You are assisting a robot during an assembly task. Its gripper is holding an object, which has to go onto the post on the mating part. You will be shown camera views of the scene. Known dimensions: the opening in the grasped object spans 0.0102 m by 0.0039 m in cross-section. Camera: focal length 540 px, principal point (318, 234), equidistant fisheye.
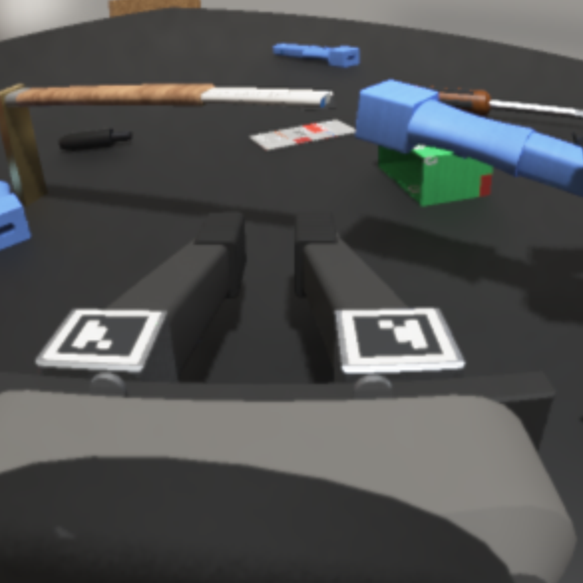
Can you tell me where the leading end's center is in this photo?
(373, 107)

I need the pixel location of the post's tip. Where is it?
(325, 99)

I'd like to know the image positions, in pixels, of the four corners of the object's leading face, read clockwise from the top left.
(359, 90), (390, 79), (384, 122), (353, 138)

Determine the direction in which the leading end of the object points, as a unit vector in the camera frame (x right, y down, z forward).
[-0.85, -0.33, 0.41]

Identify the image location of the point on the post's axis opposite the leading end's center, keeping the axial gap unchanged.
(373, 102)

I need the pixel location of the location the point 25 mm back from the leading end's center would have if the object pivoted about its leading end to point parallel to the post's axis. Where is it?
(461, 115)

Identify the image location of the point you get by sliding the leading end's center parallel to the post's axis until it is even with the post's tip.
(325, 104)

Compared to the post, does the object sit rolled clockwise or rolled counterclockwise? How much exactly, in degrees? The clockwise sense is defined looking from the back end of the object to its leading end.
clockwise, 2 degrees

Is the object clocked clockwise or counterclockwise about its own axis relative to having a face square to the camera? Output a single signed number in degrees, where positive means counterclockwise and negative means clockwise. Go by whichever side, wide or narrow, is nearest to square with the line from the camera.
18

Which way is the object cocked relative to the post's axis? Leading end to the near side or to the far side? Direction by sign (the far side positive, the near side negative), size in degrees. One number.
11

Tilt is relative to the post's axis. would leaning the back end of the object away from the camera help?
yes

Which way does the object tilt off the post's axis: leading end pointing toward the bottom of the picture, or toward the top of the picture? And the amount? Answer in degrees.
up, 10 degrees

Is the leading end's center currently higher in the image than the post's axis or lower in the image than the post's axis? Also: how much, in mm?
lower, 1 mm

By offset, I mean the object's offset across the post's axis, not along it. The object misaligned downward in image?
Yes
